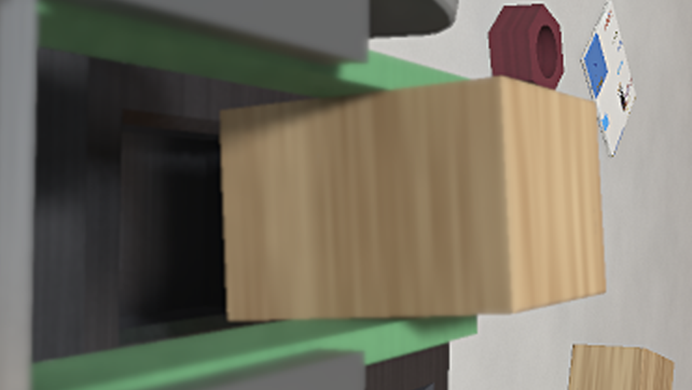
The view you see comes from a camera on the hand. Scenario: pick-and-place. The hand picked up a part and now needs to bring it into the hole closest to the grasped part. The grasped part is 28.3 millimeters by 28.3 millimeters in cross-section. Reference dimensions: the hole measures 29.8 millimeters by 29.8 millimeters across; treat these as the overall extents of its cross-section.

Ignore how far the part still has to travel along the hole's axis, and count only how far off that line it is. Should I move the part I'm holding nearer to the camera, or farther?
I should move it farther.

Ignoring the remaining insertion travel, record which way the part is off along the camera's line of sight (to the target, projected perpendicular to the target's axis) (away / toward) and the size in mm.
Toward, 4.2 mm

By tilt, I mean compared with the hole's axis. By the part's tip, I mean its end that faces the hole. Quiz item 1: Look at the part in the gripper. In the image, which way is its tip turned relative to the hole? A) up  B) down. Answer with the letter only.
B

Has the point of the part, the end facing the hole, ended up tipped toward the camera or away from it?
Away from it

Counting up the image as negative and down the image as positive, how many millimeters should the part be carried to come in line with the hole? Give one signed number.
+1.8 mm
